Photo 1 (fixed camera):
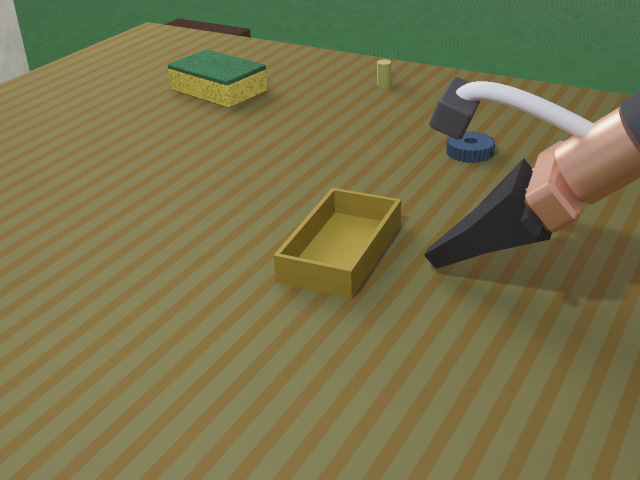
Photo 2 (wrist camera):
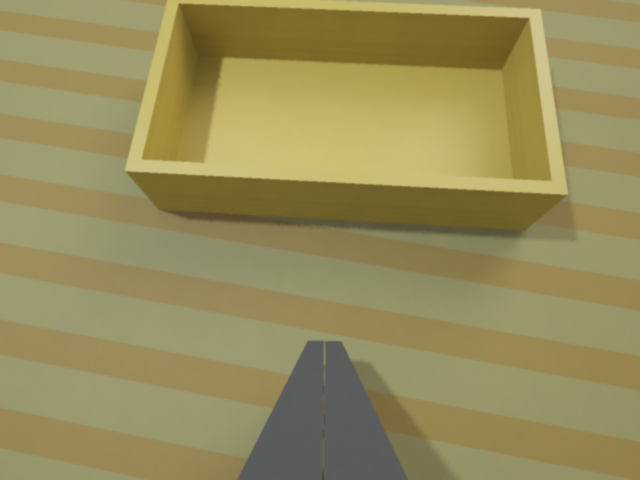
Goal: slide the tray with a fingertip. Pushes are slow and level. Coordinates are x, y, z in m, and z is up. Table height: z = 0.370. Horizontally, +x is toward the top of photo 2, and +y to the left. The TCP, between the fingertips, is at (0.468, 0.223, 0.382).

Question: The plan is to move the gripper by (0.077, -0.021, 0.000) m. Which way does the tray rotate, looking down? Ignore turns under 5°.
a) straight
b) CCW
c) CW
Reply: b

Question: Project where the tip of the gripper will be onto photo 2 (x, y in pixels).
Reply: (385, 128)

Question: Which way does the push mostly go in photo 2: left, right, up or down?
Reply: up

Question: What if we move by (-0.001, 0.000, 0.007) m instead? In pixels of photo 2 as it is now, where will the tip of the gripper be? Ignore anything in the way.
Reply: (324, 360)
